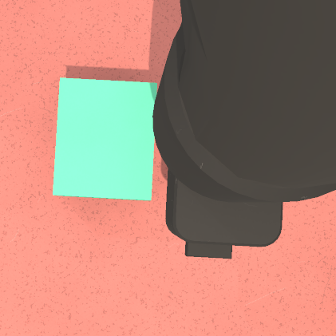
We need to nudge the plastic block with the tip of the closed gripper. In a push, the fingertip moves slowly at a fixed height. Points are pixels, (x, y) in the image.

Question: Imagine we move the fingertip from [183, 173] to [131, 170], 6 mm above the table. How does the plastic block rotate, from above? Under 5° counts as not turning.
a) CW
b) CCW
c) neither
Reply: a
